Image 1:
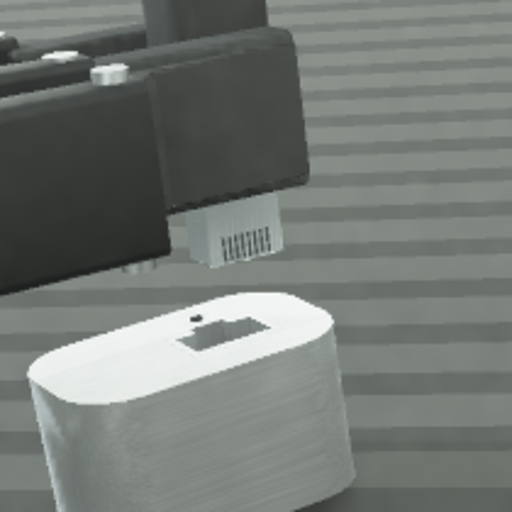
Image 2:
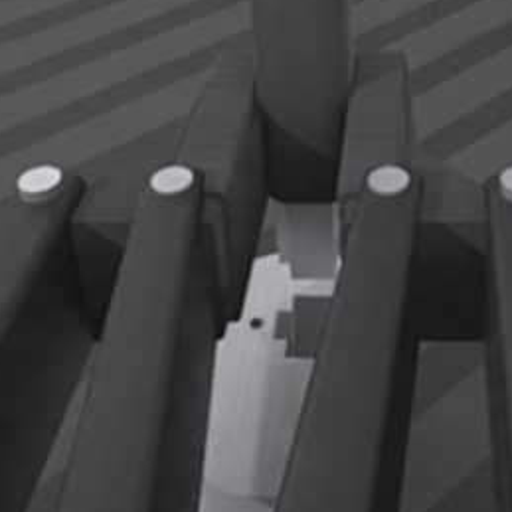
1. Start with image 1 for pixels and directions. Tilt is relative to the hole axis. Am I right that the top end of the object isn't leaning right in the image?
No
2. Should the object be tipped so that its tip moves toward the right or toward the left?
Its tip should move toward the right.
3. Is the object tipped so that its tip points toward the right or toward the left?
Its tip points toward the left.
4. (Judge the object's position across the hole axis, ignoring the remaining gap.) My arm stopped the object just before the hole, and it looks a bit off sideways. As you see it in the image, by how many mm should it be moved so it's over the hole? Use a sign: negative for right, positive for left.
+3.8 mm
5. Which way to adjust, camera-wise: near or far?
Near.
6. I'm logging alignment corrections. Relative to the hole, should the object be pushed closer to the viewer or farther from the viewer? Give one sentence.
It should be pushed closer to the viewer.
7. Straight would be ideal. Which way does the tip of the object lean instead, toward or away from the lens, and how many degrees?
Toward the lens, 4°
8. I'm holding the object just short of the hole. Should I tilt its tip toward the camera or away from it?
Away from the camera.
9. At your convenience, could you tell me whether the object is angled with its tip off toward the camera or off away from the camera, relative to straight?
Toward
